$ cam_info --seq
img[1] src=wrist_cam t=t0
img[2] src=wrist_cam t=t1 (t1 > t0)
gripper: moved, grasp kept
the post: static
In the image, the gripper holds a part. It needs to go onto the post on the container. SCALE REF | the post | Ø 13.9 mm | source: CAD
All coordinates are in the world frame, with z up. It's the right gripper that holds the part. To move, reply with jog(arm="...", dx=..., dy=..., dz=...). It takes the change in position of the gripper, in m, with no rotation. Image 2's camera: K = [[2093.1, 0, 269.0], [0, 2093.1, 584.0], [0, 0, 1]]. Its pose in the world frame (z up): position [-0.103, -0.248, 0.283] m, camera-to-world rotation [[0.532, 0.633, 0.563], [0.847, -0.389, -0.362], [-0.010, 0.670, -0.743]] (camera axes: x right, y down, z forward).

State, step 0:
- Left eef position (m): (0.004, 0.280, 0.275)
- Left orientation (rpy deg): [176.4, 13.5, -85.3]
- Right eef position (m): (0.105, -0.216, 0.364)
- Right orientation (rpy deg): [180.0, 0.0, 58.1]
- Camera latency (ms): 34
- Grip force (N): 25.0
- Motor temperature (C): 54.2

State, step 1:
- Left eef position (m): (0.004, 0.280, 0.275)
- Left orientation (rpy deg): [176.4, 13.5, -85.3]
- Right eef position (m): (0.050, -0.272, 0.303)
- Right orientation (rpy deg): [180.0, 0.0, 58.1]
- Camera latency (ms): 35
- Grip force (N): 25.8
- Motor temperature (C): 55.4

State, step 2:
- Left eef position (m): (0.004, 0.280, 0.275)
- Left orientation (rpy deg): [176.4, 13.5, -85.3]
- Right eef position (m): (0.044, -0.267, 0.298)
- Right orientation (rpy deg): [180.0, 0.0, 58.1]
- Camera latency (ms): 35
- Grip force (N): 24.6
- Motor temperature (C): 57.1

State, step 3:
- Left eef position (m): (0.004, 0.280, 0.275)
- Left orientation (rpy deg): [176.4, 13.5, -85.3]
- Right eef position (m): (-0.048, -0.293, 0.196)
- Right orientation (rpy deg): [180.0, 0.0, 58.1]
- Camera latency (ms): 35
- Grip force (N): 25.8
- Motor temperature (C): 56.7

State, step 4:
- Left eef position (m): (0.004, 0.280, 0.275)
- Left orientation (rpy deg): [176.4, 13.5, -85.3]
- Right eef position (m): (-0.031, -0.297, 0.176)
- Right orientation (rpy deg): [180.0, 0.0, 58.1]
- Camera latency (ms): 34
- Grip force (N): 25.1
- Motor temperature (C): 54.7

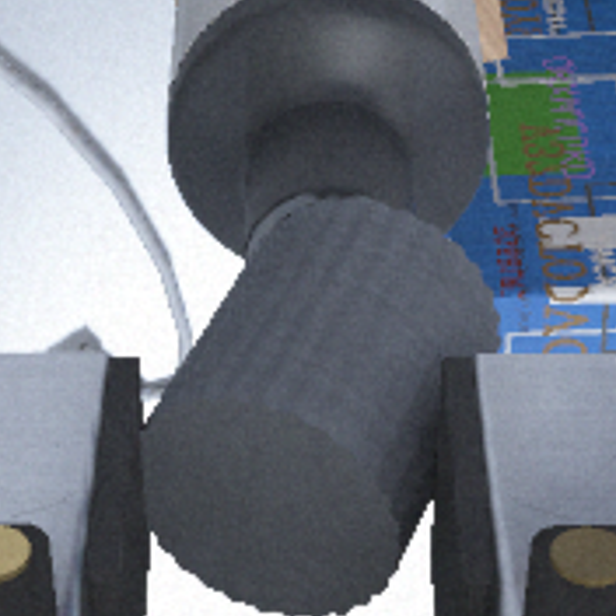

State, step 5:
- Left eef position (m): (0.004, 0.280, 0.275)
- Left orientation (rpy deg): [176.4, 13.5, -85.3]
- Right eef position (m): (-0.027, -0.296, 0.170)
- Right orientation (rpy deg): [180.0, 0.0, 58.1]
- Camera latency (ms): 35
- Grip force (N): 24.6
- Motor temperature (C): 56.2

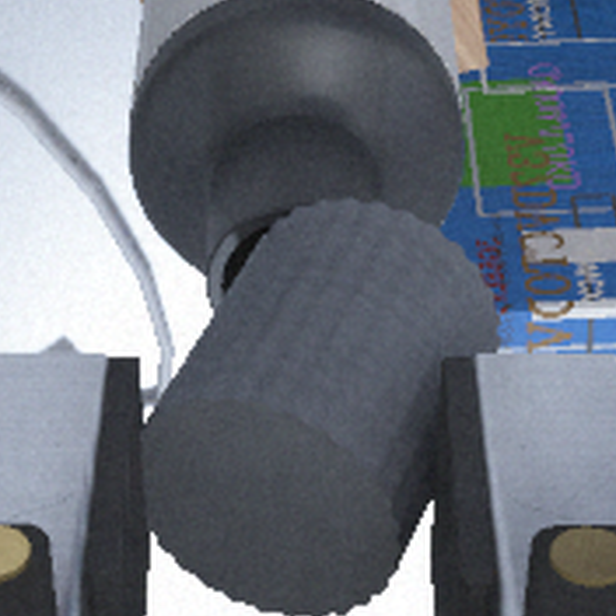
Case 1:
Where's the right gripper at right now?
(-0.027, -0.296, 0.170)
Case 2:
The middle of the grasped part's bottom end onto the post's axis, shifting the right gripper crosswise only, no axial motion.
jog(arm="right", dx=-0.002, dy=-0.005, dz=0.000)
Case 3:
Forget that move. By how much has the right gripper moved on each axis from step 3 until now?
(0.021, -0.003, -0.026)
